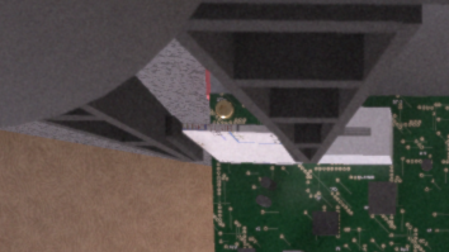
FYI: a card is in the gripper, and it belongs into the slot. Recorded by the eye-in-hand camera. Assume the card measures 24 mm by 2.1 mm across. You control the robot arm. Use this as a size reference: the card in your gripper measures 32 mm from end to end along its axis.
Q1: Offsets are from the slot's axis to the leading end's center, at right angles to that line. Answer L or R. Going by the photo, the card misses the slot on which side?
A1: L
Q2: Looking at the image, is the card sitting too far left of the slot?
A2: Yes
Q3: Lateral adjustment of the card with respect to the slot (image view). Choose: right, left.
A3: Right
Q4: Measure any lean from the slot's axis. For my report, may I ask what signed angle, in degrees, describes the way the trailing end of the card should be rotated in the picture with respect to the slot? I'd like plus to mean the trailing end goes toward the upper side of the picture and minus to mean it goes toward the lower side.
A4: -2°
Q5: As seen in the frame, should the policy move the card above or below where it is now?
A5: Above
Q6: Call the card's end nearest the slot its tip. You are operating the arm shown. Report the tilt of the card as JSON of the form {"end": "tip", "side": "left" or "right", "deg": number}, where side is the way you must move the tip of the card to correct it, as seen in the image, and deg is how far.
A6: {"end": "tip", "side": "right", "deg": 5}
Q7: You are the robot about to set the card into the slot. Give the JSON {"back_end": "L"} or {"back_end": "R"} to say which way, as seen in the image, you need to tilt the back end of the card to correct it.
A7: {"back_end": "L"}
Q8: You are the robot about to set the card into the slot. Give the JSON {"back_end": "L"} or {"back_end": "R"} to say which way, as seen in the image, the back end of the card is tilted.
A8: {"back_end": "R"}
